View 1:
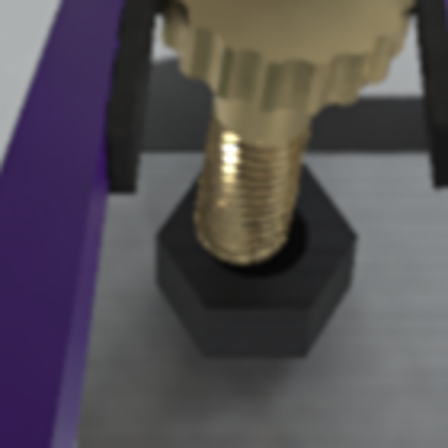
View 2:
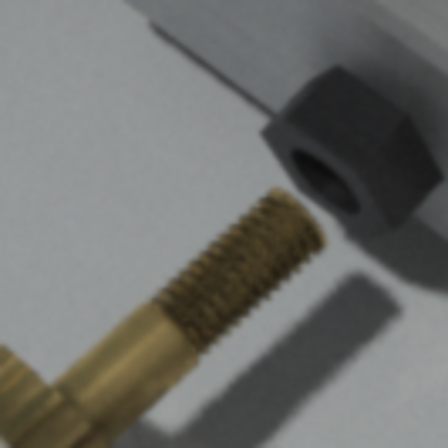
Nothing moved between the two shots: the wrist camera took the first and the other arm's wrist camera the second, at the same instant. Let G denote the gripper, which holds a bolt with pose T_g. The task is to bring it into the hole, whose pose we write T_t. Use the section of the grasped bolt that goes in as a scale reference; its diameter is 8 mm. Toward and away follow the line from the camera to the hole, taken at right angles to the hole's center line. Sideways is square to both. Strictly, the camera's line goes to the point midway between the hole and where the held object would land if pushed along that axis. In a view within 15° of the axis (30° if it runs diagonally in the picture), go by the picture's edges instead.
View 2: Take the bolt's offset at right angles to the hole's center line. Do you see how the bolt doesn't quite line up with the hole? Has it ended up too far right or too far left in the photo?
It's ended up too far right.
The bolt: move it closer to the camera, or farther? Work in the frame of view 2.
Farther
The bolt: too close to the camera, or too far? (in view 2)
Too close
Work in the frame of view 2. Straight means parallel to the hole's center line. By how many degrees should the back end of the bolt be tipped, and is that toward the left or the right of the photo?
4°, toward the right.
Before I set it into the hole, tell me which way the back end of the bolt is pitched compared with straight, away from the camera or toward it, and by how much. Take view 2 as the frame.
Away from the camera by 2°
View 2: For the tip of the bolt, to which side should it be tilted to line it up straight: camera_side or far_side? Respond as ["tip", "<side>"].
["tip", "far_side"]
